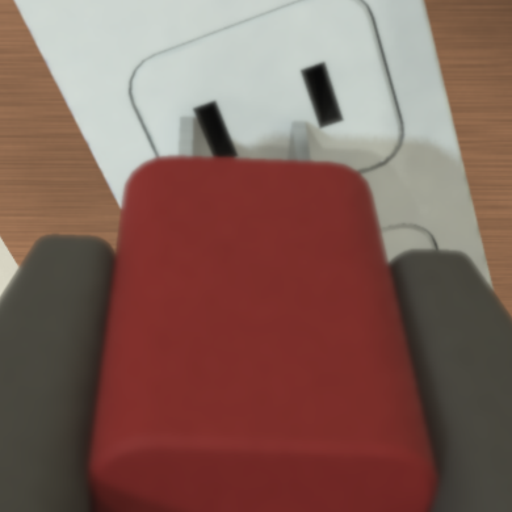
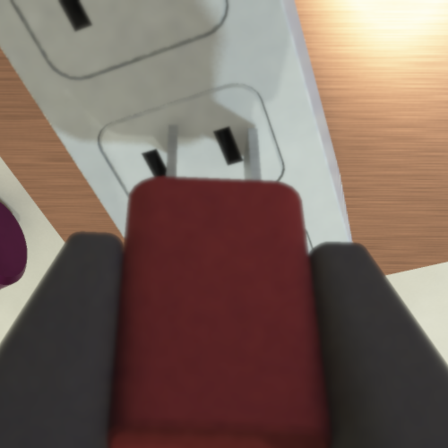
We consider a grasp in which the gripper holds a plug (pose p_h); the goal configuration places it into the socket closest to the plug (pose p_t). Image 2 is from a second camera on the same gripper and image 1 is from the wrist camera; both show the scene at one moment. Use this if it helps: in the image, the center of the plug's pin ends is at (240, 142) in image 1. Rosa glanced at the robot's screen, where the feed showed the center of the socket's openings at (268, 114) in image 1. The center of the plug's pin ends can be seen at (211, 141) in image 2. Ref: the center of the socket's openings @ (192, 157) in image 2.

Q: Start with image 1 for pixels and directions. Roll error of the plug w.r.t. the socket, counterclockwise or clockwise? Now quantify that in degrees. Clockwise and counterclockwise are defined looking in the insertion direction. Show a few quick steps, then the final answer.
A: Across its leading end, its midline runs from (179, 140) to (301, 145)
Matched to the socket, that would run from (183, 162) to (299, 122)
So it's rolled about 24° clockwise
Final answer: Clockwise, 24°

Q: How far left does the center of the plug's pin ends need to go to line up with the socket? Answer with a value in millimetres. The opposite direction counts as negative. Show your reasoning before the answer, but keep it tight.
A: Leading end at (240, 142), socket at (268, 114)
Gap along the axis ≈ 0.2 mm
Pushed straight in, it lands at (240, 142)
Its miss has a component of 29.6 px left
Scale that way ≈ 8.75 px/mm
Offset = 29.6 / 8.75 = 3.4 mm
Final answer: -3.4

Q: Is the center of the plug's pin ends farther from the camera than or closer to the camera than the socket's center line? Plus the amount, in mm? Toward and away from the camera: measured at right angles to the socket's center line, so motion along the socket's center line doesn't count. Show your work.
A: Image 1: leading end at (240, 142), socket at (268, 114)
Image 2: leading end at (211, 141), socket at (192, 157)
Let g be the gap along the axis, d the offset away from image 1's camera, and s the offset to the right in image 1
s ≈ -3.4 mm
In image 1 it looks 2.8 mm out along the axis: 0.46 g + 0.89 d + 0.03 s = 2.8
In image 2 it looks -2.6 mm out along the axis: 0.64 g - 0.77 d + 0.07 s = -2.6
Solving: g = 0.1 mm, d = 3.2 mm
Final answer: Farther, 3.2 mm
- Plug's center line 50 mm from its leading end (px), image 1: (254, 458)
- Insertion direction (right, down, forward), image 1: [0.02, -0.66, 0.75]
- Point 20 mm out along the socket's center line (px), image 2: (191, 244)
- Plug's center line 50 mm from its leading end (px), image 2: (215, 408)
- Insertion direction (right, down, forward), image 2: [0.03, -0.80, 0.60]
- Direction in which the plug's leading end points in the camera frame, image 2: [0.03, -0.80, 0.60]
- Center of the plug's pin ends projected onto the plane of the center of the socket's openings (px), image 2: (211, 140)

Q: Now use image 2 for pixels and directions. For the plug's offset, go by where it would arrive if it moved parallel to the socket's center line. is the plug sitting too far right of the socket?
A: yes

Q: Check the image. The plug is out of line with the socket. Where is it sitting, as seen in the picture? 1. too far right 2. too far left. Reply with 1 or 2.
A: 1
